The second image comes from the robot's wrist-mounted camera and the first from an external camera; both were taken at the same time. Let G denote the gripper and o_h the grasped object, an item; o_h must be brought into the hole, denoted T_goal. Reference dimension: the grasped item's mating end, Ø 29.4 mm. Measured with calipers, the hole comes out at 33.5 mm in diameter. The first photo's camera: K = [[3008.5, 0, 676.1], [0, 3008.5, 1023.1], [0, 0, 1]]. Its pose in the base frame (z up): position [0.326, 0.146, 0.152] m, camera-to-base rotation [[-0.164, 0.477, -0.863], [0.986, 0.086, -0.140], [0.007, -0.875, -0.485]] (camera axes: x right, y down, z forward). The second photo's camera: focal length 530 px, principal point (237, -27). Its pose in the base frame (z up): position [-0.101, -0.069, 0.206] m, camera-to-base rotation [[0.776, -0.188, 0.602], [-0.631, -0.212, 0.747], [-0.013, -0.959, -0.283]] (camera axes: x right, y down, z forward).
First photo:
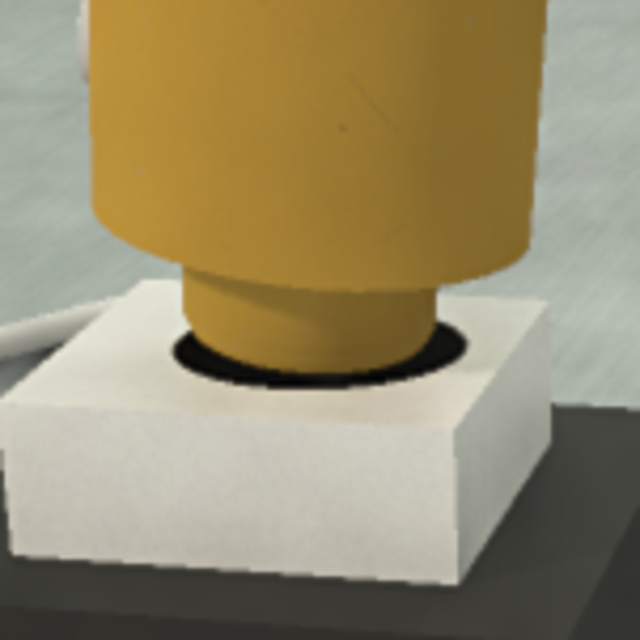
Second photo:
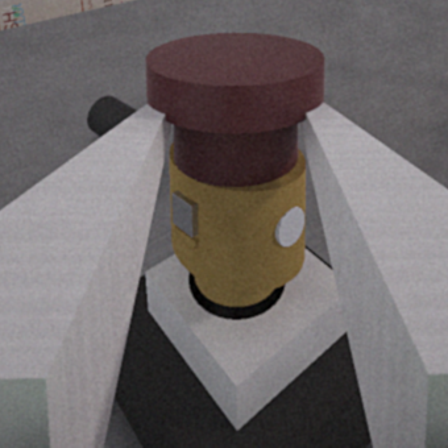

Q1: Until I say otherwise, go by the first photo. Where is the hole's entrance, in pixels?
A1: (320, 346)
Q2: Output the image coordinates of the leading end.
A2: (309, 323)
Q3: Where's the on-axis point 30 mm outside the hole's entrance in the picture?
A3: (306, 82)
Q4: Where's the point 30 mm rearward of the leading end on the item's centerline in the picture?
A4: (316, 68)
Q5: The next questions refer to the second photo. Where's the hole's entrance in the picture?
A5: (237, 275)
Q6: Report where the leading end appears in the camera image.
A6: (236, 276)
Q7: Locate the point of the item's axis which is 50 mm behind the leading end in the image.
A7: (235, 140)
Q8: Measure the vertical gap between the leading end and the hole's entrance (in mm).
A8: 2 mm
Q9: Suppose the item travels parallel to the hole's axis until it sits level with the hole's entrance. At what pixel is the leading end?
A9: (236, 281)
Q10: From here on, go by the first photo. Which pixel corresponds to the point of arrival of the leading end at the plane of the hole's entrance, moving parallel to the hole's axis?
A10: (310, 342)
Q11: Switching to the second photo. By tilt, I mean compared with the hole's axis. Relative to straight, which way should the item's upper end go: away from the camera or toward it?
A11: Its upper end should go toward the camera.
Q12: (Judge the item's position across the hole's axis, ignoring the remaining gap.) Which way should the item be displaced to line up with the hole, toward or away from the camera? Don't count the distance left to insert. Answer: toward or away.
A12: away
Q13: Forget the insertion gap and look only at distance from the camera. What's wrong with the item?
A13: Too close to the camera.
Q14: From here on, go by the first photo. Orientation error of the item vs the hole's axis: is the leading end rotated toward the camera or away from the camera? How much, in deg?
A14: away, 7°
